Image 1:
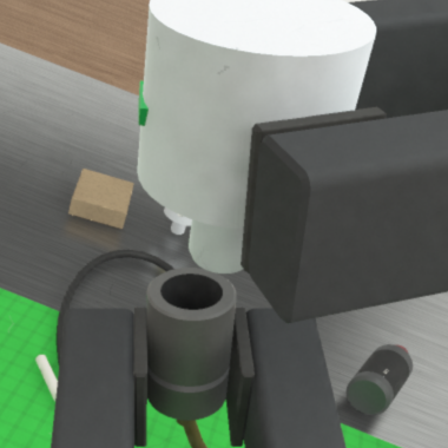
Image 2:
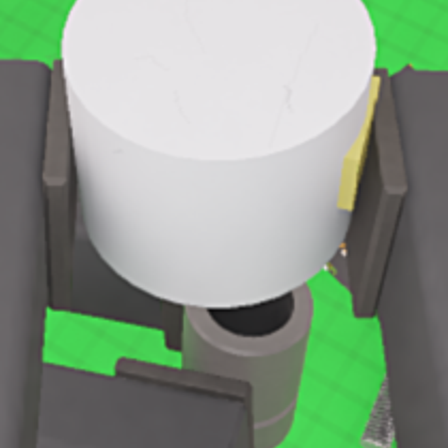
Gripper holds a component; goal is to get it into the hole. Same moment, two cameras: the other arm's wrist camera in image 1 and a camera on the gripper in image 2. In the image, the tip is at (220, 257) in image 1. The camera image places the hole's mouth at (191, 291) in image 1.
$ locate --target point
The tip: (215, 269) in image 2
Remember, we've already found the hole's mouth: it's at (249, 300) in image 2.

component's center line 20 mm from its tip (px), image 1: (241, 132)
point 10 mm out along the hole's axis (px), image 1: (194, 238)
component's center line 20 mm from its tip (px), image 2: (216, 151)
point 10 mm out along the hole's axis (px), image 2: (256, 245)
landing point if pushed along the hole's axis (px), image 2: (210, 318)
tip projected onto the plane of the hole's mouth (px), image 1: (216, 304)

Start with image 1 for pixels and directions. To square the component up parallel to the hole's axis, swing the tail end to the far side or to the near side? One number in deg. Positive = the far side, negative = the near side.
1

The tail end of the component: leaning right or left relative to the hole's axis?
right

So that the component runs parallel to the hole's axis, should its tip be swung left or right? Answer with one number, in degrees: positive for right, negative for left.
4

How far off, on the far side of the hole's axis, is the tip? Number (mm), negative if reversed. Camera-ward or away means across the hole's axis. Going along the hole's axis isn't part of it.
-3.2

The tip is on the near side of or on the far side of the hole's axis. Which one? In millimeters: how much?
3.2 mm to the near side
